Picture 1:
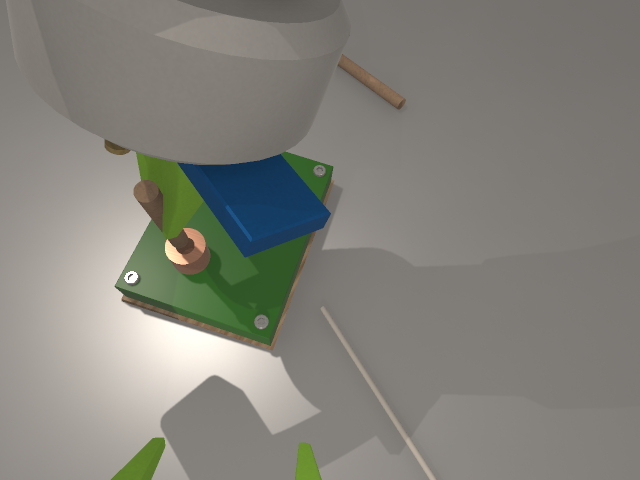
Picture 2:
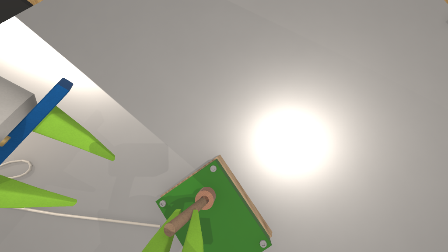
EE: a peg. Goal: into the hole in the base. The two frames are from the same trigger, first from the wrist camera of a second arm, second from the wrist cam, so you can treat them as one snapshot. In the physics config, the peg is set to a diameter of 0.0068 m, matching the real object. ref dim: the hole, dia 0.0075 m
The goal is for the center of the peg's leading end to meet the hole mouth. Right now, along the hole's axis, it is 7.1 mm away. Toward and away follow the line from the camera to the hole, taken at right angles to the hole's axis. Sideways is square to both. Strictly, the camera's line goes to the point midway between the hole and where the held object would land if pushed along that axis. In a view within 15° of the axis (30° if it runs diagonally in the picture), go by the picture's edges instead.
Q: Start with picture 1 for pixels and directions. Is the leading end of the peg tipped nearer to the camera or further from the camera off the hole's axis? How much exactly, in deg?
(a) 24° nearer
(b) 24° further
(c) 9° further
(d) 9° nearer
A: c

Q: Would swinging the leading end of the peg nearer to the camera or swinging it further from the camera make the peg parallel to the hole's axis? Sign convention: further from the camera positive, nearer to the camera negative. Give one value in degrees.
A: -9
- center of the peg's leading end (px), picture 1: (179, 239)
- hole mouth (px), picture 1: (185, 245)
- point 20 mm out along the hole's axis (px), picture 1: (173, 224)
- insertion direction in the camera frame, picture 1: [-0.07, 0.41, 0.91]
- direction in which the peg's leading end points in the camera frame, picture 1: [-0.13, 0.27, 0.96]
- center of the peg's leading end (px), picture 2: (202, 202)
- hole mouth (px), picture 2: (204, 200)
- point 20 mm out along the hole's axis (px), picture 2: (198, 209)
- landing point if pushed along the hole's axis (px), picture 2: (204, 199)
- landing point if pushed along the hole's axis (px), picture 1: (183, 246)
